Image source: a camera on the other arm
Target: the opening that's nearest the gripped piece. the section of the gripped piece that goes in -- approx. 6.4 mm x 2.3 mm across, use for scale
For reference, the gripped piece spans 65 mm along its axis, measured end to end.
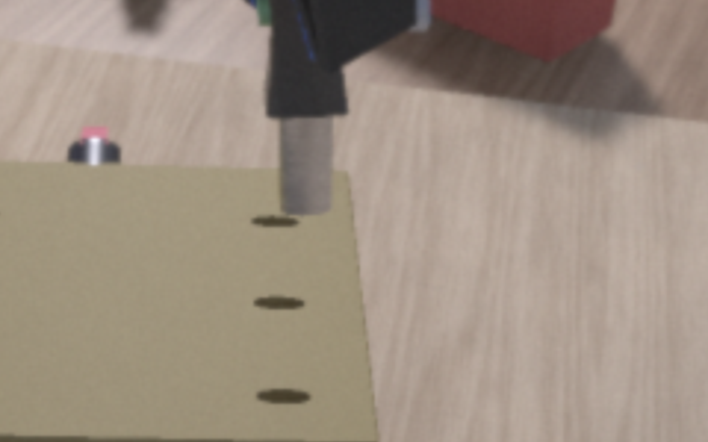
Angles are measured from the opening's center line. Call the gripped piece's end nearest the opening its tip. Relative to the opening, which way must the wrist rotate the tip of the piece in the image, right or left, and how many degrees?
Left, 3 degrees
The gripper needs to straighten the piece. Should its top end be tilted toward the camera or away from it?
away
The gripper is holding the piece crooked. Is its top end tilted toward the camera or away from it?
toward
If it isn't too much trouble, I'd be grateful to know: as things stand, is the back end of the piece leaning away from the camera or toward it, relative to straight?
Toward
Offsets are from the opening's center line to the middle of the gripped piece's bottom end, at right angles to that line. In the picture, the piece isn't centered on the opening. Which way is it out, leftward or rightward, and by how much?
Rightward, 1.2 mm
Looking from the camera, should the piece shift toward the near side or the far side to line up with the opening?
Near side
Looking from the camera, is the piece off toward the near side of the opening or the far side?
Far side
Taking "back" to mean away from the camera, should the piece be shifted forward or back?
forward
